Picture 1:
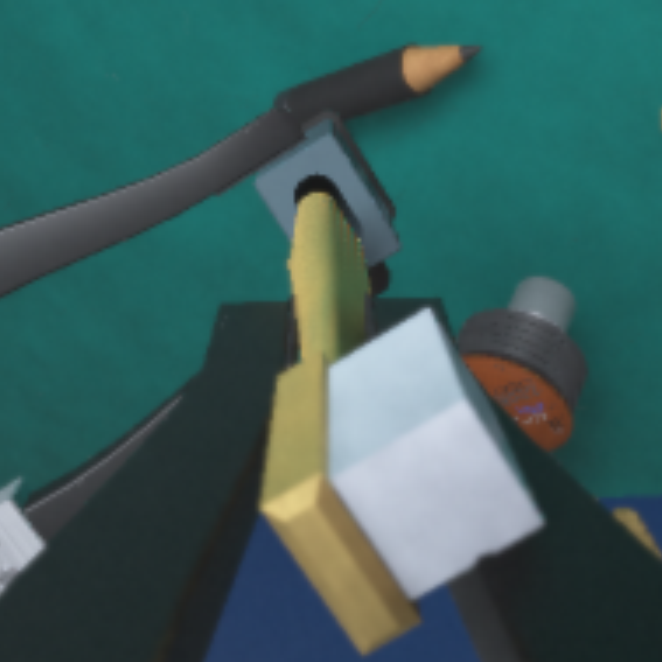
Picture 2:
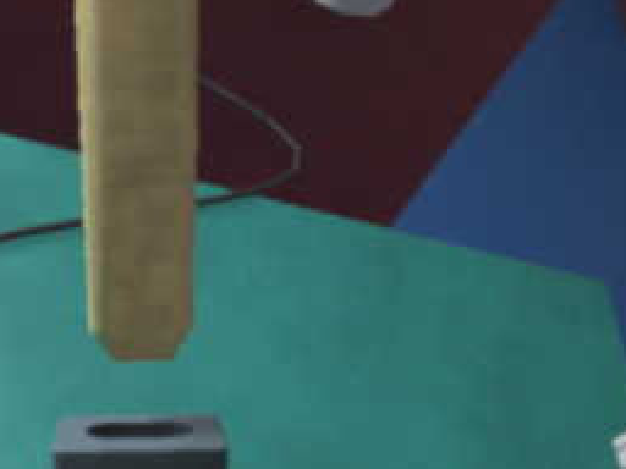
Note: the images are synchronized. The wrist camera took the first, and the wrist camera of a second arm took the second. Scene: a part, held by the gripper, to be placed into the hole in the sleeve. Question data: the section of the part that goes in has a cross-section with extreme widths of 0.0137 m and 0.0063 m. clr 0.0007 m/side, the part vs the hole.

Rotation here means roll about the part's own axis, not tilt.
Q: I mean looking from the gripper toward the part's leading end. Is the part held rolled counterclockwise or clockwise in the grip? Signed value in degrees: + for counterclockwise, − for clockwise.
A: 31

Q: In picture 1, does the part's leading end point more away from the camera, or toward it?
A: Away
